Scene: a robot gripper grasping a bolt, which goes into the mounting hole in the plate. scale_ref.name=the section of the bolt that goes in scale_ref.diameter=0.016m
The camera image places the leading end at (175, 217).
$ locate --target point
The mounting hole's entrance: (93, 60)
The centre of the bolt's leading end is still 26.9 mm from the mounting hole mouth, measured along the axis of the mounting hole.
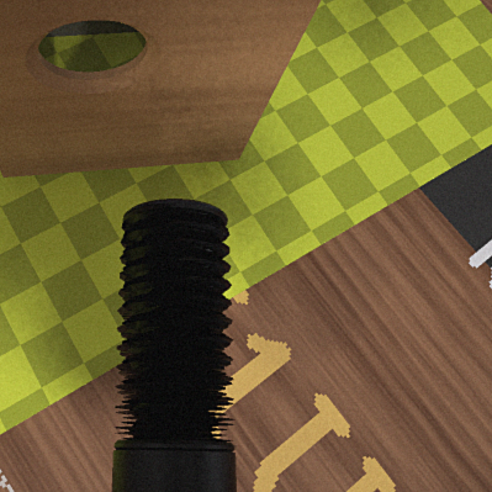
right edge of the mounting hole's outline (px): (148, 54)
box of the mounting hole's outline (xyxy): [38, 28, 148, 87]
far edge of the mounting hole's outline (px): (99, 87)
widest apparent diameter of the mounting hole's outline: 110 px
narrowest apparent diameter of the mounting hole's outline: 59 px
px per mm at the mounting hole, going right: 6.3
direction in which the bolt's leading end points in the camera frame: [0.02, -0.92, 0.39]
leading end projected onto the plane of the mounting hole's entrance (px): (155, 58)
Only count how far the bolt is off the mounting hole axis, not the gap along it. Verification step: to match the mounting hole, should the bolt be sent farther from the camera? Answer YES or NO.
NO
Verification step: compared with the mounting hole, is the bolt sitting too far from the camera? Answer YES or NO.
YES
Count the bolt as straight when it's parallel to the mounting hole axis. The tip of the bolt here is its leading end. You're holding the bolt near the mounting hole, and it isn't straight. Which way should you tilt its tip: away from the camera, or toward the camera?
toward
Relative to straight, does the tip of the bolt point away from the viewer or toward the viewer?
away
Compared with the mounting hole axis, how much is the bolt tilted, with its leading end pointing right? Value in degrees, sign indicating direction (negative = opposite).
7
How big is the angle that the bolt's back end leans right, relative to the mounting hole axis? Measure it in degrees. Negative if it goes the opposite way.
-7
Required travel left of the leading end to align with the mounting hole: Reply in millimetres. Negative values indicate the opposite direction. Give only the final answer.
9.8
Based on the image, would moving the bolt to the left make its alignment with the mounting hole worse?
No
